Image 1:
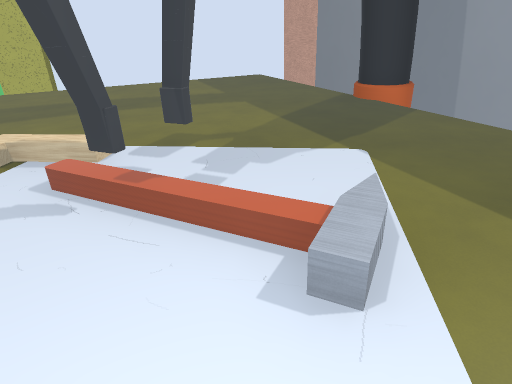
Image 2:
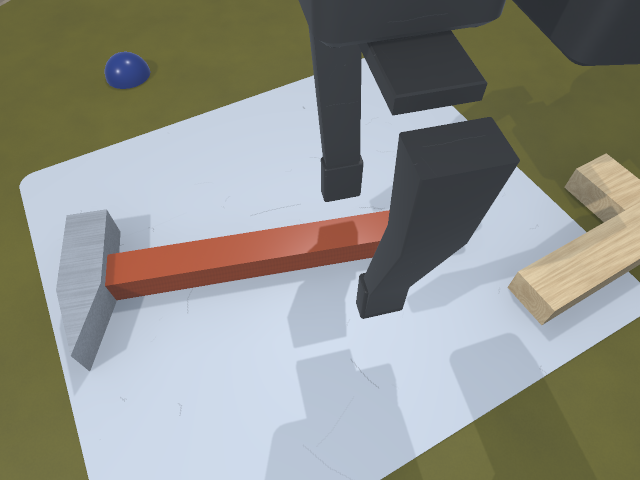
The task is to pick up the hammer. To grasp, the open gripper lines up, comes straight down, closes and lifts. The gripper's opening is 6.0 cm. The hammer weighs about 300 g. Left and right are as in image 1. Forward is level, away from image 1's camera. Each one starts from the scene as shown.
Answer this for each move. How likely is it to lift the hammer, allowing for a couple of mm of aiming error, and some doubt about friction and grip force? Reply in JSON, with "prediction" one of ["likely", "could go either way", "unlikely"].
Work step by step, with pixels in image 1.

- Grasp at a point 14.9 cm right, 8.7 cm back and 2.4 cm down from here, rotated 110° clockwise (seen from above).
Open fingertips: [364, 205] and [503, 250]
Their height above the table: 1.4 cm
Way in: a finger hits the hammer at [362, 182].
Answer: {"prediction": "unlikely"}

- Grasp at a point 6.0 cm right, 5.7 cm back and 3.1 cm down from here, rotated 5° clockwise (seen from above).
Open fingertips: [202, 240] and [261, 192]
Their height above the table: 0.7 cm
Way in: clear.
The fingers overlap it by 1.0 cm from their tips.
Width at the pads: 2.0 cm
Once gripped, the pads press on it head-on.
Weight: about 300 g
Center of mass: [323, 227], 5.0 cm horizontally from the middle of where it's gripped
The pads can hold that.
Answer: {"prediction": "likely"}

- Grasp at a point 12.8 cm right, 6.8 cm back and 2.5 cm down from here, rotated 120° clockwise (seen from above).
Open fingertips: [323, 190] and [422, 233]
Their height above the table: 1.3 cm
Way in: clear.
The fingers overlap it by 1.0 cm from their tips.
Width at the pads: 2.6 cm
Once gripped, the pads press on it about 15° from head-on.
Weight: about 300 g
Center of mass: [323, 227], 2.8 cm horizontally from the middle of where it's gripped
The pads can hold that.
Answer: {"prediction": "likely"}

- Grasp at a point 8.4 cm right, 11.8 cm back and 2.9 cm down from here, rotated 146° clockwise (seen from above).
Open fingertips: [272, 240] and [316, 347]
Their height above the table: 0.9 cm
Way in: a finger hits the hammer at [288, 217].
Answer: {"prediction": "unlikely"}
